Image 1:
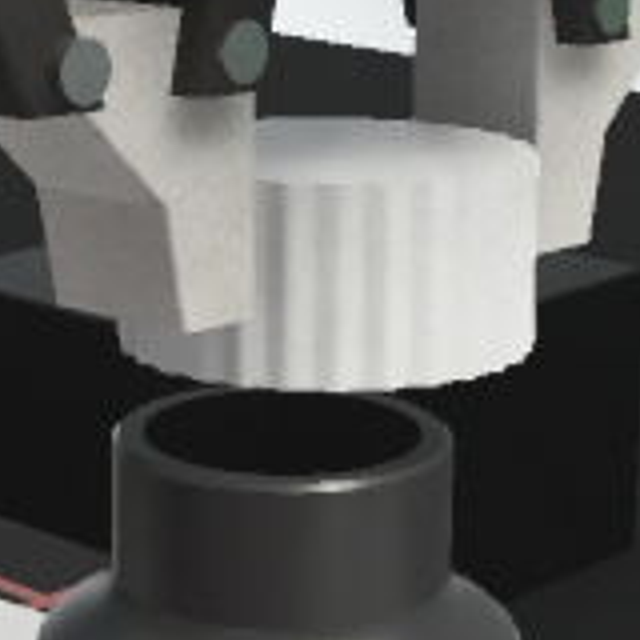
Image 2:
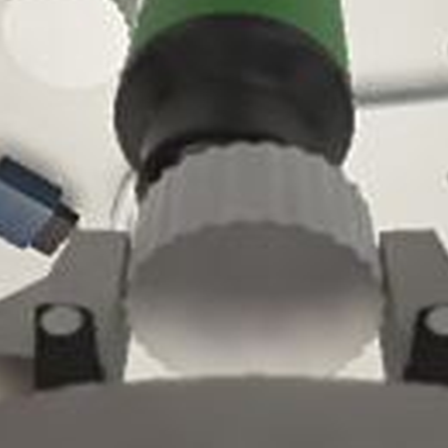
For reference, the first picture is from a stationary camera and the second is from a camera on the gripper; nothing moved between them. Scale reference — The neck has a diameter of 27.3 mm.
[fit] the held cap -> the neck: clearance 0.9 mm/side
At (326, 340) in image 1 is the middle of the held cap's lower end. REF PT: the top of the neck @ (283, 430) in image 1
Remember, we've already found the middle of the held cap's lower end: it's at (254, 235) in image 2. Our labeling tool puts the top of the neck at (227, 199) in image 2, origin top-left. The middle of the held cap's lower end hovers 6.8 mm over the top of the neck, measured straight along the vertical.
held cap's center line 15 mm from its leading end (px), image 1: (327, 155)
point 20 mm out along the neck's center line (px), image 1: (286, 186)
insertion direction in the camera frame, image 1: [-0.02, 0.97, 0.24]
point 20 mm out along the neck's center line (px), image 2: (219, 299)
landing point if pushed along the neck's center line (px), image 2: (255, 204)
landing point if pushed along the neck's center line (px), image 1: (324, 421)
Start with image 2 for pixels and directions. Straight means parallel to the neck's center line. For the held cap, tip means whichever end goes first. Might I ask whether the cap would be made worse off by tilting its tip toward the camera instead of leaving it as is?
No
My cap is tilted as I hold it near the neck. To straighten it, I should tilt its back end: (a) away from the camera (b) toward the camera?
a
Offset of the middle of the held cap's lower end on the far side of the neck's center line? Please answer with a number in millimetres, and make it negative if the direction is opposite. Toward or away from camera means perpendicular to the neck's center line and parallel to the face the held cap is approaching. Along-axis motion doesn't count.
+1
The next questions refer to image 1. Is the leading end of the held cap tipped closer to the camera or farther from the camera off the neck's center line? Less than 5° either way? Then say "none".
none
